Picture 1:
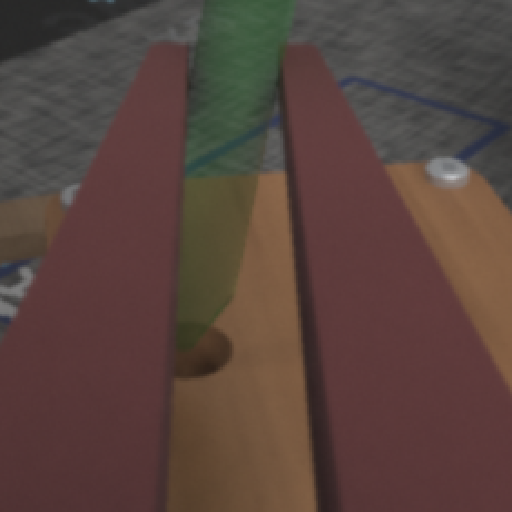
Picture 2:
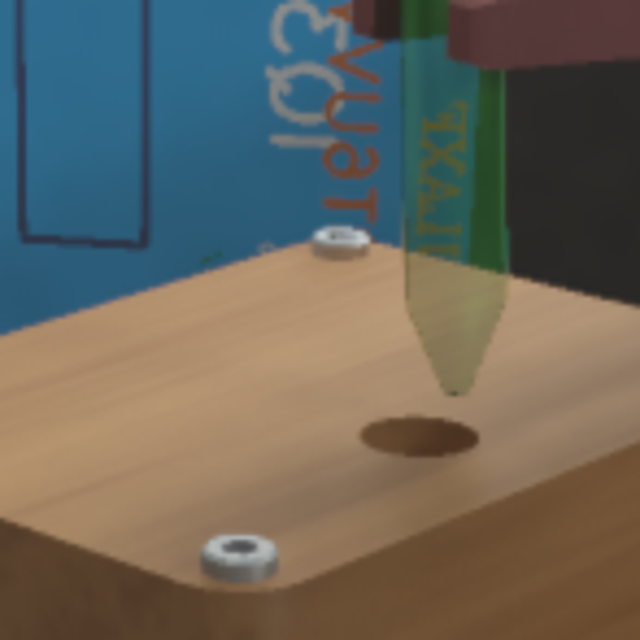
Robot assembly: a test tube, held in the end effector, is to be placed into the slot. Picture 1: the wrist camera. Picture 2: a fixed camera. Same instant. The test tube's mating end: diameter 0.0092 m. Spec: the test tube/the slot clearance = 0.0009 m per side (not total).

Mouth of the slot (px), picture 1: (185, 349)
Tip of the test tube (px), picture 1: (182, 344)
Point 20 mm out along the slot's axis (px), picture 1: (185, 193)
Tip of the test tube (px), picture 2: (456, 393)
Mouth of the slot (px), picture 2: (419, 436)
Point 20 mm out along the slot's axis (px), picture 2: (429, 222)
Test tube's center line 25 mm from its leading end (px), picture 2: (453, 114)
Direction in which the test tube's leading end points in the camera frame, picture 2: [0.05, 0.95, 0.29]
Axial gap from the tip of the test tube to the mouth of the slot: 3 mm
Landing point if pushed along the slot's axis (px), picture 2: (454, 428)
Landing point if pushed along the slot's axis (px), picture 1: (182, 371)
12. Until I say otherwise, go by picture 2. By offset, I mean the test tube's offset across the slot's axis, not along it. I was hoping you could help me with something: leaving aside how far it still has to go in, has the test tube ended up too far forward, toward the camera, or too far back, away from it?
back
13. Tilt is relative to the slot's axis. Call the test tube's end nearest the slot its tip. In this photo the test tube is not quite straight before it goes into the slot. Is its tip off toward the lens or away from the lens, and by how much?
Toward the lens, 9.9°
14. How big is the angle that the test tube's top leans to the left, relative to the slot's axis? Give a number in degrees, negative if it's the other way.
3.5
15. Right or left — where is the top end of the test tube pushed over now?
It is pushed over to the left.
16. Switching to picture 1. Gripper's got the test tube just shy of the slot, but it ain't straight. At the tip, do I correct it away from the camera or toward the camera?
Toward
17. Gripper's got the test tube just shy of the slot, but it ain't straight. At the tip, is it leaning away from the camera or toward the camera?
Away
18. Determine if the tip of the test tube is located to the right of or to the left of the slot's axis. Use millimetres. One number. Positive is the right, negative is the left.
0
